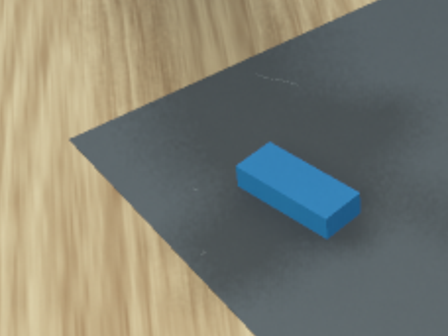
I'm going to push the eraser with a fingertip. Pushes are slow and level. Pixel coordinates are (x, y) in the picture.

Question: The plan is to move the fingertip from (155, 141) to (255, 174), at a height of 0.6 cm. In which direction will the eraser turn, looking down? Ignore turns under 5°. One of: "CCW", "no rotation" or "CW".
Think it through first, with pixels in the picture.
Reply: In the picture, it goes mostly right.
The center of mass is at (297, 189).
The push's line passes through the center of mass.
Pushing right, through the center of mass, slides it with almost no turn.
Answer: no rotation
